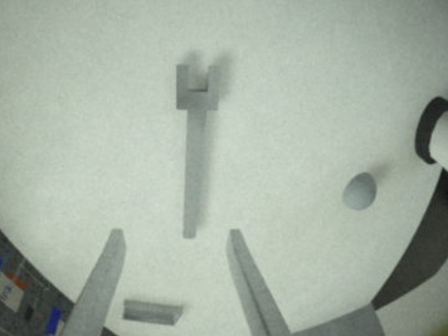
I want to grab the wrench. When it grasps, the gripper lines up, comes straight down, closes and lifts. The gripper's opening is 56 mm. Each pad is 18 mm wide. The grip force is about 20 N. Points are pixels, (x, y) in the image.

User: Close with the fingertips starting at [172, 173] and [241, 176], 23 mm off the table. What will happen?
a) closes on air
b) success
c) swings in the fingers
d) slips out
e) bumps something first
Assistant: a
